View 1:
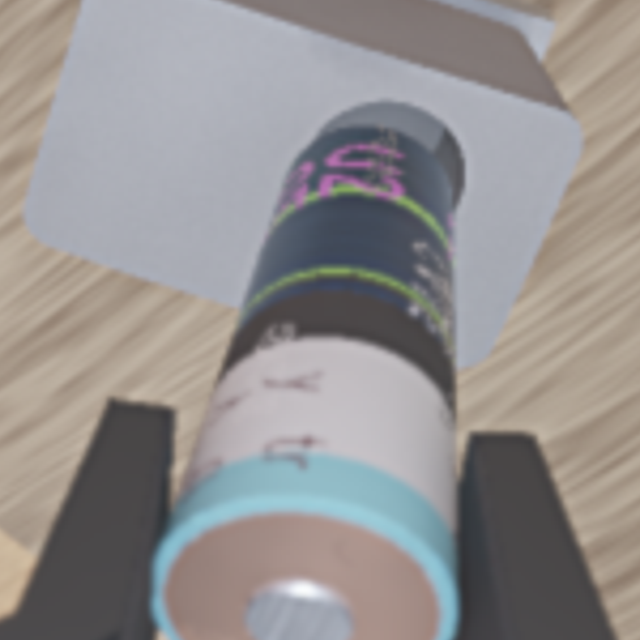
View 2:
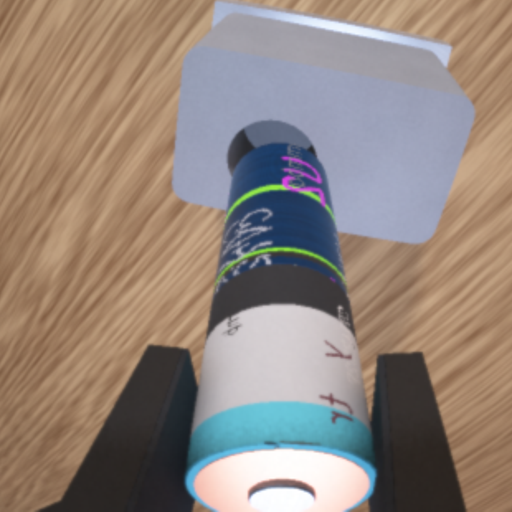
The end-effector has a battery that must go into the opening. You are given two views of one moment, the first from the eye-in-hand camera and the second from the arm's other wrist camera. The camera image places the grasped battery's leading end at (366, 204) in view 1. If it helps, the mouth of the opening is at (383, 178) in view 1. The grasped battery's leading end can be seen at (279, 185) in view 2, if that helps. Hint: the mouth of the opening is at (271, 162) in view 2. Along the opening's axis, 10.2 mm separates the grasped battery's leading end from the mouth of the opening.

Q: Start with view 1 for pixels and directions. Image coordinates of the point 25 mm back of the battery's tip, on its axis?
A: (351, 303)

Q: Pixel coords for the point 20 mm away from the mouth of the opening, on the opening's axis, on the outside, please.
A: (392, 246)

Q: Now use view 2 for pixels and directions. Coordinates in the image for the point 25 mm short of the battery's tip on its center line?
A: (280, 254)

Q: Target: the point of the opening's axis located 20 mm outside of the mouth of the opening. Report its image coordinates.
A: (261, 207)

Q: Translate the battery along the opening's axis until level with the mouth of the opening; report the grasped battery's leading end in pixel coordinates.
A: (283, 164)

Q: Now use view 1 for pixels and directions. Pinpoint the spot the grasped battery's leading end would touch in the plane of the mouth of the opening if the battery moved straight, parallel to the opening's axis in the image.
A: (363, 171)

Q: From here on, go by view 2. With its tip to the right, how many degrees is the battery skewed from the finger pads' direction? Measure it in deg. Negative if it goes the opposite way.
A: -5.7

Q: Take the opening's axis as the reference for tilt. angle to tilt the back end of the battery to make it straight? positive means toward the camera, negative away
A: -1.7°

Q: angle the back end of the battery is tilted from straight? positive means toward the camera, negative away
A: +1.7°

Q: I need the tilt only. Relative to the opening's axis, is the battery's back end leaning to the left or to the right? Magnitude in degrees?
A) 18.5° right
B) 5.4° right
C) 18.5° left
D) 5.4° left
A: B

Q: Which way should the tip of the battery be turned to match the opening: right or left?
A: Right
